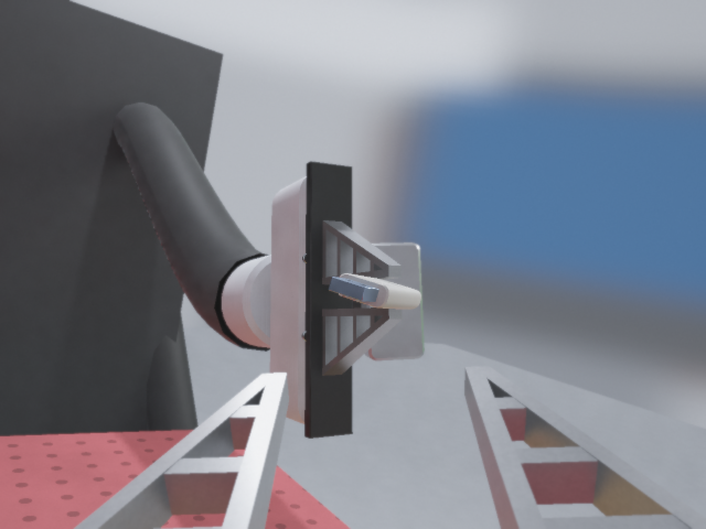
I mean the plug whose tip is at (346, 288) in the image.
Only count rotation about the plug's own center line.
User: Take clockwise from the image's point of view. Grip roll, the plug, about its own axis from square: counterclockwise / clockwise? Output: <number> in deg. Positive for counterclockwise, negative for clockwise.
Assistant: -18
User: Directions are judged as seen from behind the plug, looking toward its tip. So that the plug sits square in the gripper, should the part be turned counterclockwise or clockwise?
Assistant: clockwise
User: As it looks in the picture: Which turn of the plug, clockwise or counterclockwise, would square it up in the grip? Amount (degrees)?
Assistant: counterclockwise, 18 degrees
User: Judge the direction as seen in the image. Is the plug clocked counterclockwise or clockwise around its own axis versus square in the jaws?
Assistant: clockwise
